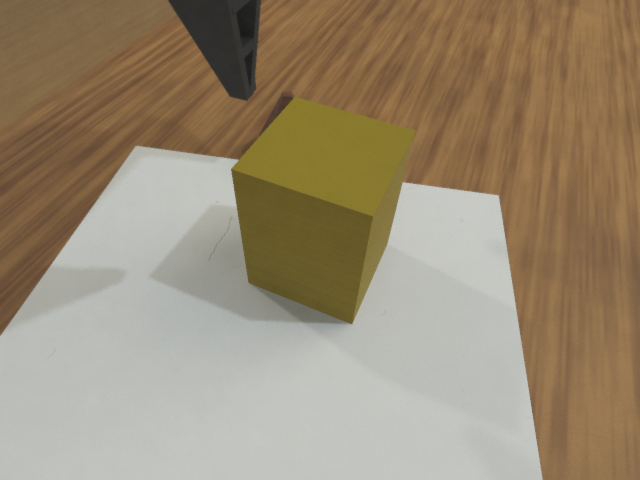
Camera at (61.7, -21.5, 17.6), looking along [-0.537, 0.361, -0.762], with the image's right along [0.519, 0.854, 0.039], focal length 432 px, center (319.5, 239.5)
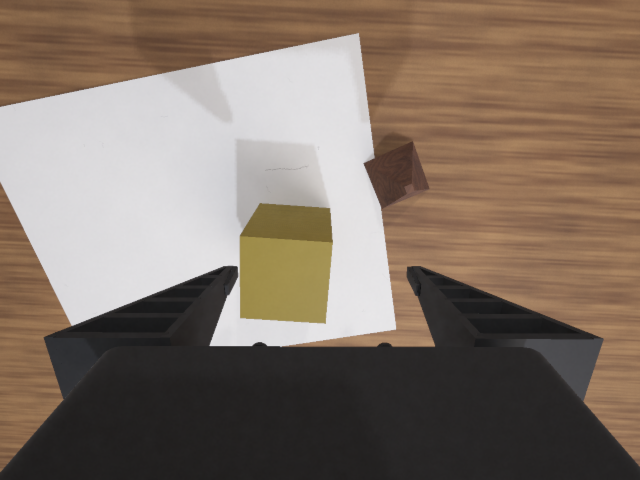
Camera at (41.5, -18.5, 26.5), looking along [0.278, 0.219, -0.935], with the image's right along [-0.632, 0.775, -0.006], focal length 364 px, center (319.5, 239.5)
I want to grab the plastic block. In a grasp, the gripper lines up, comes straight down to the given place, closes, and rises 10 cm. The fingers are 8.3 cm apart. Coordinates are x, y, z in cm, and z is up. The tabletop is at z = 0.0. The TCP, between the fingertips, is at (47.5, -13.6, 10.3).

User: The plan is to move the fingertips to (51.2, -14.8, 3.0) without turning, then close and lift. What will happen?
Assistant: It's held firmly, and lifts cleanly.

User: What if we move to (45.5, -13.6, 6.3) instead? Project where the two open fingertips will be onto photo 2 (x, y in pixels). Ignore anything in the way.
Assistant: (272, 217) and (415, 217)

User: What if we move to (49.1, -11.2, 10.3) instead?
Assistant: (258, 319) and (417, 319)
